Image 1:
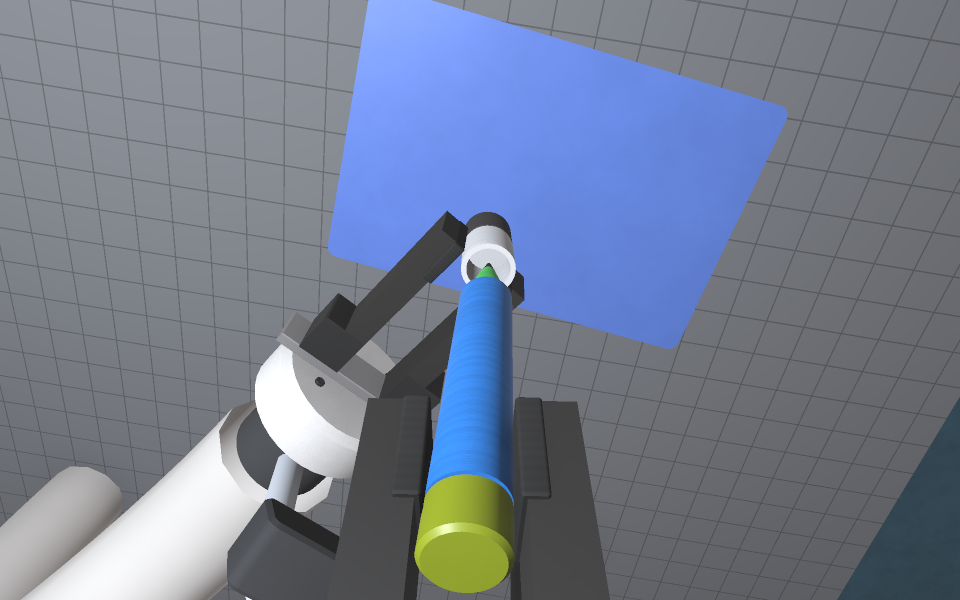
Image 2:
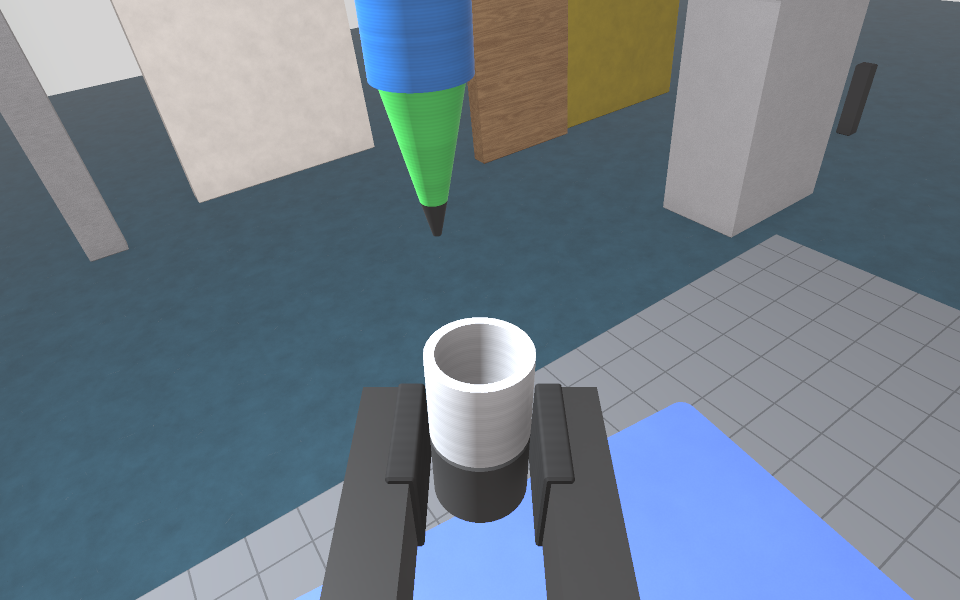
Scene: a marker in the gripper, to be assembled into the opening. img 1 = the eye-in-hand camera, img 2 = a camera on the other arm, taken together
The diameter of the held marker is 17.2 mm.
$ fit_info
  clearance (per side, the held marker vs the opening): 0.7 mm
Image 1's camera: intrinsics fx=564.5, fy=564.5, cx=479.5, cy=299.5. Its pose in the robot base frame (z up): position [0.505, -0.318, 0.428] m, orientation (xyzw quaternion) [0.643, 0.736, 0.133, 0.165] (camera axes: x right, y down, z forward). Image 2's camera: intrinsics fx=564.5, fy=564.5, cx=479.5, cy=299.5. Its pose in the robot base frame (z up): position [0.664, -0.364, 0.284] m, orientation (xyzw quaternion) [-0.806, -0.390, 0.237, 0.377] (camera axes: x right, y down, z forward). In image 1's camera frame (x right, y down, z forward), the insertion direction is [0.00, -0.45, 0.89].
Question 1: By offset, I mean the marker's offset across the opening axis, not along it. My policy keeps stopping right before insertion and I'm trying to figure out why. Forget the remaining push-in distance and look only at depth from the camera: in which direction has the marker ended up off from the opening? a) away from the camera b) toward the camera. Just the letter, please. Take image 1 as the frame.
b
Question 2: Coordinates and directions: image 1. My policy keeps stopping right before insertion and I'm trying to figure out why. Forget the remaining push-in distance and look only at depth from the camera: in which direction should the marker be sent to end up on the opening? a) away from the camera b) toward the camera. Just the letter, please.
a
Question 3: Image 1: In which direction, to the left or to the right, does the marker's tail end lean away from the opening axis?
left
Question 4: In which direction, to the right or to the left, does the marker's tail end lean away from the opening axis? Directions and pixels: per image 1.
left
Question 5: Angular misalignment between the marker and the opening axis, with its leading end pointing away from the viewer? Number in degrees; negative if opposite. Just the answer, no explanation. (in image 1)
0.1
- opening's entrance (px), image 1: (488, 269)
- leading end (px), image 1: (488, 265)
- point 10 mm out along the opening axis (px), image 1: (488, 279)
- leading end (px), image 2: (437, 234)
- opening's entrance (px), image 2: (479, 352)
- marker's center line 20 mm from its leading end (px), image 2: (427, 133)
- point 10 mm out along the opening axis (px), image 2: (479, 313)
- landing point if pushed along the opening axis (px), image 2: (442, 326)
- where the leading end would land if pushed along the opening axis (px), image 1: (488, 243)
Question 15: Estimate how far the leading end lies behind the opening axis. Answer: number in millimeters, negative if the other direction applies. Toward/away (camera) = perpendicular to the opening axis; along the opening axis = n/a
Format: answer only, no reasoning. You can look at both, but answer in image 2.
9
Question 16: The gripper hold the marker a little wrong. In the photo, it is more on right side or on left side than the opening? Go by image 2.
Left side
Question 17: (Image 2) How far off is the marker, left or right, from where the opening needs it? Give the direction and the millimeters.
8 mm left
